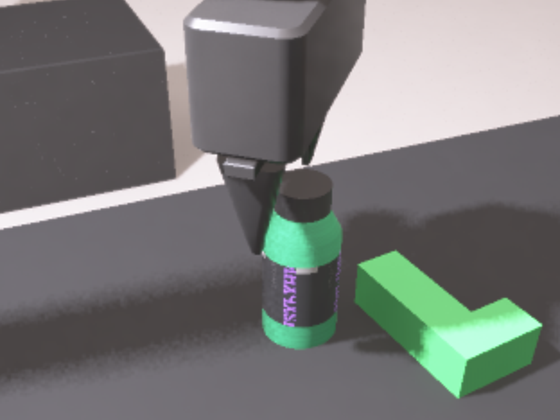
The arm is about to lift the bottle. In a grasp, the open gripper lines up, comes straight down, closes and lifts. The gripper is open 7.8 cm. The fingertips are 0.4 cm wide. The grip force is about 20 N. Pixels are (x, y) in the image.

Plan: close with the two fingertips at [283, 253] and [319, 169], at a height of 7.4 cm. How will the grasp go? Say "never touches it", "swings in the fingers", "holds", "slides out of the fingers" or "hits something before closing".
holds
